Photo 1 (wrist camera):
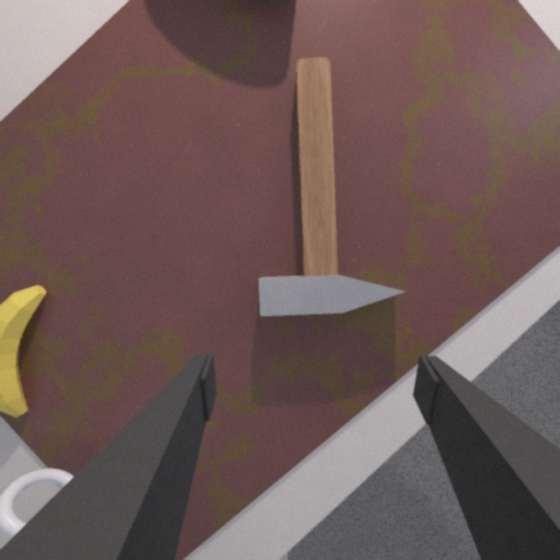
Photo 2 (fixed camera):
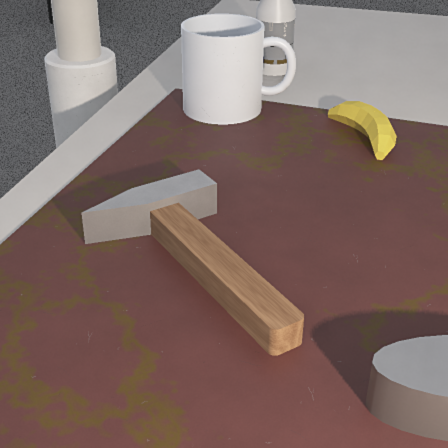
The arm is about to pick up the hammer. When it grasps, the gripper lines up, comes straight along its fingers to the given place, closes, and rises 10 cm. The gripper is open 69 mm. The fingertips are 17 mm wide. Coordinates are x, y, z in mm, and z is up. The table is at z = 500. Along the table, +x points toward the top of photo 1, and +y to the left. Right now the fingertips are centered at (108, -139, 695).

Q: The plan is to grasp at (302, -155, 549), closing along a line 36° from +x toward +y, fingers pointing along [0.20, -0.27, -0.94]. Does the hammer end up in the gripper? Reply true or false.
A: false
